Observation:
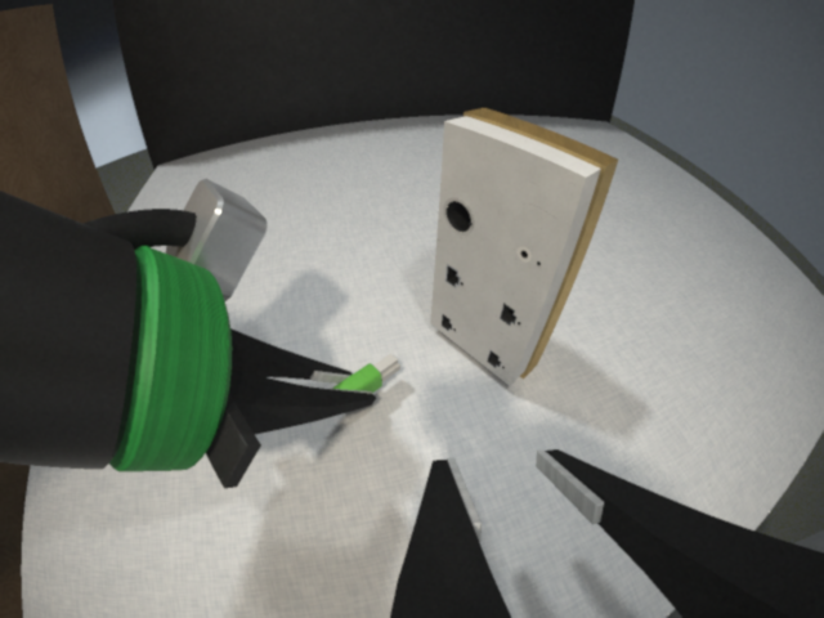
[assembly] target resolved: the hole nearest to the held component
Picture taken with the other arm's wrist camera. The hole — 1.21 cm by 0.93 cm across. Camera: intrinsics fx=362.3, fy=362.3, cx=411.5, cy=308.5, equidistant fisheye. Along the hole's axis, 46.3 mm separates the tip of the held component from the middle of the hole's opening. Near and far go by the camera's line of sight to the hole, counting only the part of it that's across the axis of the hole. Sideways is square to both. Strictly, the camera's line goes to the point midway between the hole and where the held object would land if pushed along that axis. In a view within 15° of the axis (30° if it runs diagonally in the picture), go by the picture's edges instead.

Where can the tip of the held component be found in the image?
(394, 361)
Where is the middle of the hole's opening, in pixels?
(445, 322)
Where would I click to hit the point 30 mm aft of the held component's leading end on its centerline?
(356, 388)
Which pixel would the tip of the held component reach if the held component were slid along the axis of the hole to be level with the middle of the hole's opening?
(445, 324)
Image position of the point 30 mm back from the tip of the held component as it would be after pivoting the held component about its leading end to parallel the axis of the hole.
(356, 389)
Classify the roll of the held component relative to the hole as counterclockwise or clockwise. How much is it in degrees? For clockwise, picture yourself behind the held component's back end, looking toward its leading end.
Unclear from this view: somewhere between 24 degrees clockwise and 9 degrees counterclockwise. A closer look or another angle would help.
